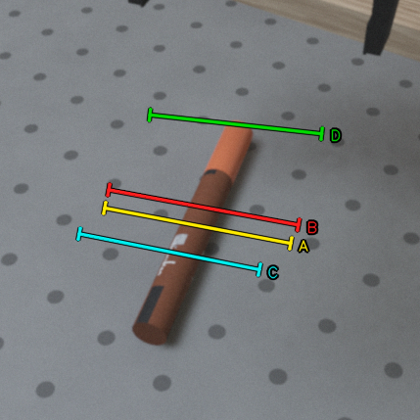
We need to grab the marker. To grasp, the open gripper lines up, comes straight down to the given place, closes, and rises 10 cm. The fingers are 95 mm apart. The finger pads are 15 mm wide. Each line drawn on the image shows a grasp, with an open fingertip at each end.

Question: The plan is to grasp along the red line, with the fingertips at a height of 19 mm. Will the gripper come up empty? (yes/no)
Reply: yes
